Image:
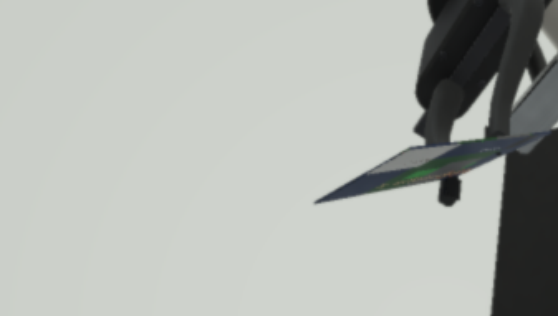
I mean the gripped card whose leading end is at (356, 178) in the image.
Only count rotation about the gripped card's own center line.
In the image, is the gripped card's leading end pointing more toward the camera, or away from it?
toward
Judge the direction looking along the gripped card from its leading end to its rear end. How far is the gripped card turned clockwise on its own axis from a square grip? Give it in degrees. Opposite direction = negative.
+21
